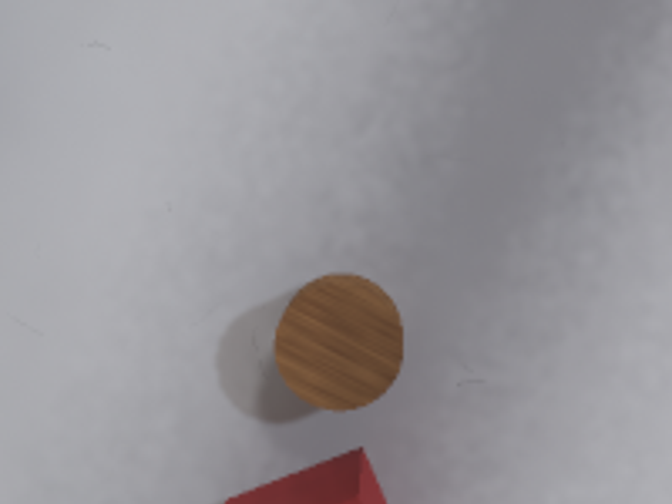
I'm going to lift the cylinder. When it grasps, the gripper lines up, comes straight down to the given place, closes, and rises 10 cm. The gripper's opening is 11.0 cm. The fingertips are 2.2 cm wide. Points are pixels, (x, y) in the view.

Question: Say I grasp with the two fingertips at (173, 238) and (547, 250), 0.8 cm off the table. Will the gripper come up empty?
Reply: Yes
